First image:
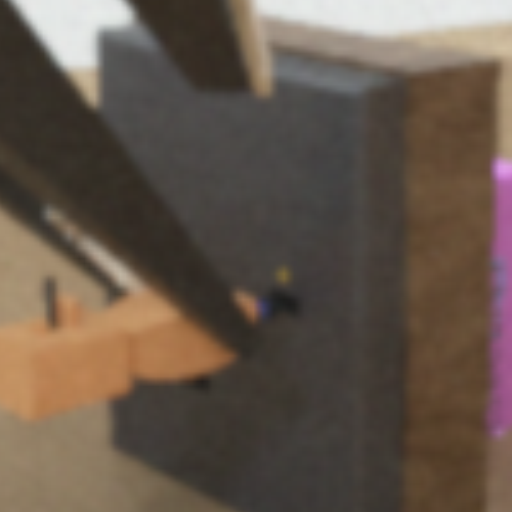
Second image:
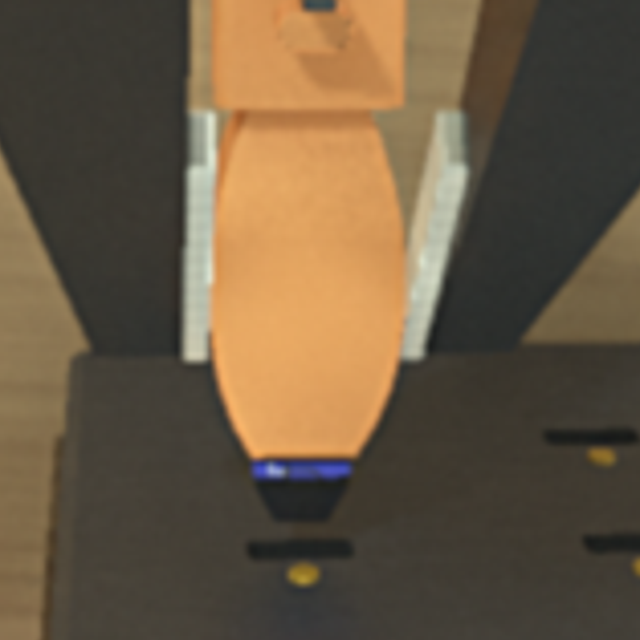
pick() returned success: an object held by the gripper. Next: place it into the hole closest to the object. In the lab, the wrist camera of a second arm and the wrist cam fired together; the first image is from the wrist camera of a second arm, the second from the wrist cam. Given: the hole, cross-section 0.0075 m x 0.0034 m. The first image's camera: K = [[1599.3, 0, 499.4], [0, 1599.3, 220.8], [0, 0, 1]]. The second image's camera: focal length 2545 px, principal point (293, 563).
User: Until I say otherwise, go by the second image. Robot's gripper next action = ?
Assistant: It's lined up and straight, so push it straight in.
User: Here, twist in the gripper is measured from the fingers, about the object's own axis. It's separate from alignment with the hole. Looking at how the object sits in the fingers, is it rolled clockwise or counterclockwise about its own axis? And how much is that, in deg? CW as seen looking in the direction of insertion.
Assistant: 0.0°
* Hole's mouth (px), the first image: (285, 302)
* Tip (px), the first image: (272, 304)
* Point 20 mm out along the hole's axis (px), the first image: (182, 330)
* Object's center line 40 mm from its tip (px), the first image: (49, 364)
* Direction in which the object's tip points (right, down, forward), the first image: [0.68, -0.17, 0.71]
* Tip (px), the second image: (300, 518)
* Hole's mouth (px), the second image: (300, 549)
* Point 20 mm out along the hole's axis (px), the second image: (302, 282)
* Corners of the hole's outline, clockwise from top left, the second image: (246, 540), (351, 538), (355, 558), (248, 560)
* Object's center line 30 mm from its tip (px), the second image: (305, 102)
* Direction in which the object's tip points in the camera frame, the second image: [-0.01, 0.90, 0.43]
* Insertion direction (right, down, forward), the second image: [-0.01, 0.90, 0.43]
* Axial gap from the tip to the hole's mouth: 2.5 mm
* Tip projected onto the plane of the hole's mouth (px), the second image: (300, 551)
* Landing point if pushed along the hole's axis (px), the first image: (285, 300)
